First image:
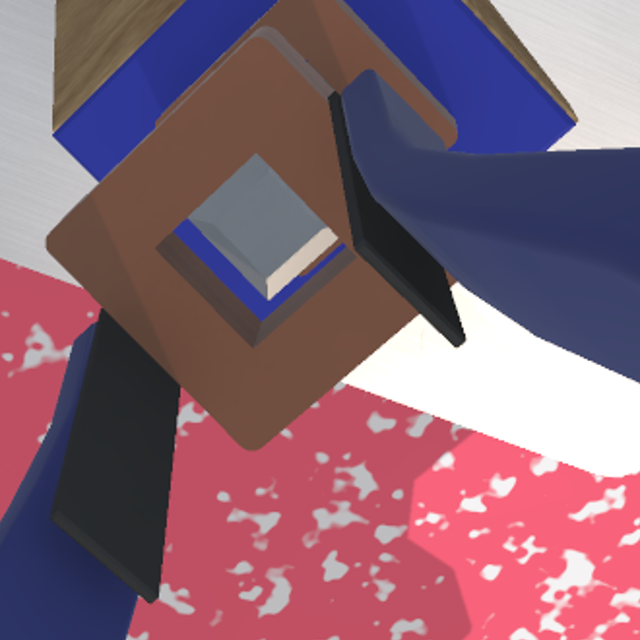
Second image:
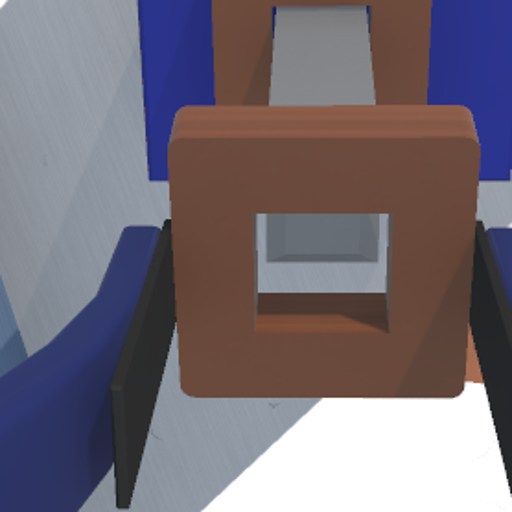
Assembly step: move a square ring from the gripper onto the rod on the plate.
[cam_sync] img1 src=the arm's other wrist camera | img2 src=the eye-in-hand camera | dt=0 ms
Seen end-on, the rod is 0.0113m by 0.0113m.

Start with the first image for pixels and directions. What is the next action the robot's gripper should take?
It's lined up and straight, so guide it straight on.
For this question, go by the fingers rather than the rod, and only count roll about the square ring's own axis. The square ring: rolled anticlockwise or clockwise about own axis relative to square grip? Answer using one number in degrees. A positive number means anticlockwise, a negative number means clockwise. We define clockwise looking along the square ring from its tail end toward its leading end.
0
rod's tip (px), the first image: (267, 226)
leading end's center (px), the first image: (263, 230)
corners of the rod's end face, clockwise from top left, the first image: (213, 224), (268, 172), (322, 228), (266, 278)
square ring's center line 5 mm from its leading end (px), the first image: (257, 244)
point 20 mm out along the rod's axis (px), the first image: (243, 289)
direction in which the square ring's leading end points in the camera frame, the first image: [0.15, -0.28, 0.95]
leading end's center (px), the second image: (322, 236)
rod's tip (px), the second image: (322, 221)
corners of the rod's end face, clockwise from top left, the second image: (285, 188), (360, 188), (359, 254), (285, 254)
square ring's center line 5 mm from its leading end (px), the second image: (322, 261)
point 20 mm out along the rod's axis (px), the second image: (323, 329)
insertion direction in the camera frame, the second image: [0.03, -0.50, 0.86]
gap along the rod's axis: 2.5 mm
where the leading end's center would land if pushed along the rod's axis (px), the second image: (322, 224)
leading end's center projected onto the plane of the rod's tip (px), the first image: (265, 223)
